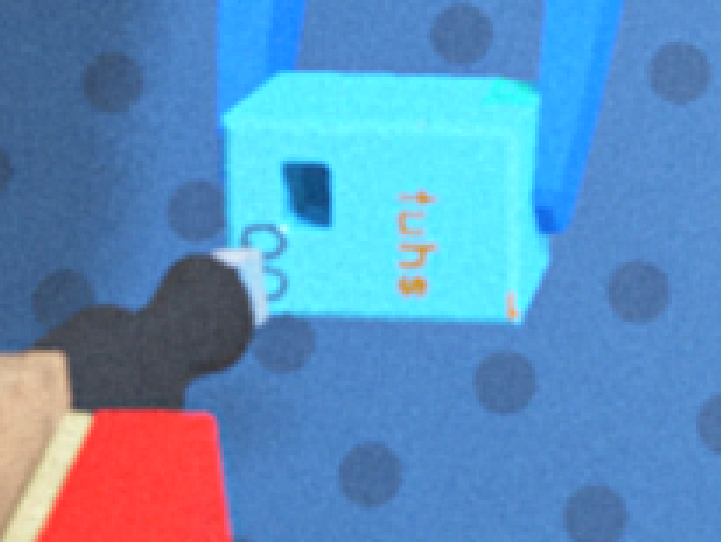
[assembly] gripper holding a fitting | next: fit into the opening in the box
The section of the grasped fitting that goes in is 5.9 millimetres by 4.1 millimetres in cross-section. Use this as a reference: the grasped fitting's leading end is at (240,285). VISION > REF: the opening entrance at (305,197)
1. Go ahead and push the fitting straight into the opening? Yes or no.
No. Tilt the fitting's tail end 2° toward the bottom of the picture, pivoting on its tip. Roll it 5° clockwise, as seen from its tail end. Move the fitting 1.3 mm left. Then slide it straight in.
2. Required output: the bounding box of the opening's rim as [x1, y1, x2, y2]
[279, 162, 331, 232]
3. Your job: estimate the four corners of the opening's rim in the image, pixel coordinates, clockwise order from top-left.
(279,162), (330,163), (331,232), (281,230)
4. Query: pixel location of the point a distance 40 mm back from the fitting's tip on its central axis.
(39,448)
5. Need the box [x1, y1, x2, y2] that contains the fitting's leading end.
[211, 248, 269, 321]
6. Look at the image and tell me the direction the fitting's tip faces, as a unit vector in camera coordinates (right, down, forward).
[0.07, -0.21, 0.98]
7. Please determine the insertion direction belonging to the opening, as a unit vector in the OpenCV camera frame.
[0.04, -0.25, 0.97]
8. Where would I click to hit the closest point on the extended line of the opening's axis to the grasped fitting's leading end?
(224,280)
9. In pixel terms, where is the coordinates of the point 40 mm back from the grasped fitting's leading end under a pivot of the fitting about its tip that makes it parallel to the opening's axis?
(61,476)
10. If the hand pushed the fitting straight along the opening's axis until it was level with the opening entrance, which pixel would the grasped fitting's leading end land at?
(319,201)
